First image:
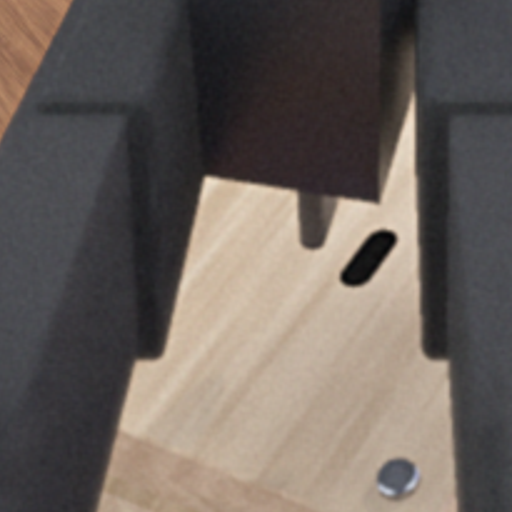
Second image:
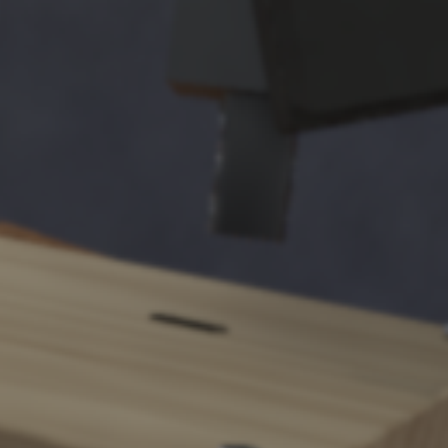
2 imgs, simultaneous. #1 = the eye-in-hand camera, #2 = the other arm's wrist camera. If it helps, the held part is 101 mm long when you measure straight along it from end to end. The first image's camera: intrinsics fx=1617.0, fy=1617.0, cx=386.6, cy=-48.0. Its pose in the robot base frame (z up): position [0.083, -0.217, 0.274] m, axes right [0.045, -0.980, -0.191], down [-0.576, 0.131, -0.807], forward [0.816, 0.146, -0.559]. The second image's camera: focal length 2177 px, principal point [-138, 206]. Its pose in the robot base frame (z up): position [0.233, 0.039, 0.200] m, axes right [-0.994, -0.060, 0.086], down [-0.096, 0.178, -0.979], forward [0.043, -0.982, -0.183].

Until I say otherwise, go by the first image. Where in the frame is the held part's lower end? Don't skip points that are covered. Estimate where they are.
[318, 223]
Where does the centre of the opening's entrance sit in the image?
[368, 257]
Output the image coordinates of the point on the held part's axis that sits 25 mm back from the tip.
[311, 38]
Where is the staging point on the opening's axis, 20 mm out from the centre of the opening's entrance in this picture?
[330, 120]
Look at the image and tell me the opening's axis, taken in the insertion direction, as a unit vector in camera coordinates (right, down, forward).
[0.19, 0.81, 0.56]
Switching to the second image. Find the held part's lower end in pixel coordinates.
[246, 238]
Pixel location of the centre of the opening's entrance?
[188, 323]
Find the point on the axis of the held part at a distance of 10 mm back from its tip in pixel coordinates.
[259, 141]
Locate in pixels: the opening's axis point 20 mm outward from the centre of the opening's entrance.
[210, 135]
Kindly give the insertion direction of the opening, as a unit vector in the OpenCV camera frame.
[-0.09, 0.98, 0.18]
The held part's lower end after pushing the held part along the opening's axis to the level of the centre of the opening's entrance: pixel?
[234, 334]
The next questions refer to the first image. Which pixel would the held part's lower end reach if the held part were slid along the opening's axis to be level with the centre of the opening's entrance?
[339, 291]
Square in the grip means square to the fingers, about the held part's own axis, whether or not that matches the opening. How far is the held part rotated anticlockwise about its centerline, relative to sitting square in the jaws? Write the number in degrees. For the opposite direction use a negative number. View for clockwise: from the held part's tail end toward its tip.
-12
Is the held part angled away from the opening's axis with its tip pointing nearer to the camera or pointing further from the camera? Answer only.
further
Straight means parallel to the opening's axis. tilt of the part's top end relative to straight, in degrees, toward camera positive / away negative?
+5°
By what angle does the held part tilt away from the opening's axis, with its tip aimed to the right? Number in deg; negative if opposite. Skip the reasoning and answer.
-10
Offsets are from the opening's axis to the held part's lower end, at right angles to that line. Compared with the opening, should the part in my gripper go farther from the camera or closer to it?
It should go farther from the camera.
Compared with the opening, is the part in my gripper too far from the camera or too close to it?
It's too close to the camera.
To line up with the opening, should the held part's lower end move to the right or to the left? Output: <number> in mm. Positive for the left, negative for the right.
-4.1
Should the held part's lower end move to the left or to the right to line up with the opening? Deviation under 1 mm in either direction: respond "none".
right
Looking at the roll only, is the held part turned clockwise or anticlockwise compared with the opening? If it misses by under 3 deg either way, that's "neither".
anticlockwise
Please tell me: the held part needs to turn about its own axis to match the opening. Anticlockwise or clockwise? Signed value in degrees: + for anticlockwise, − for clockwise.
-18
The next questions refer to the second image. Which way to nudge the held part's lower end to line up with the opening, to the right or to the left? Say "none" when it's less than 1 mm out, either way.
left
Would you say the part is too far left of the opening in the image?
No
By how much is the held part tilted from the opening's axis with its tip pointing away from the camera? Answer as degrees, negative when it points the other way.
-11
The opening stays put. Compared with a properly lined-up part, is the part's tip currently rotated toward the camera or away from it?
The tip is rotated 11° toward the camera.
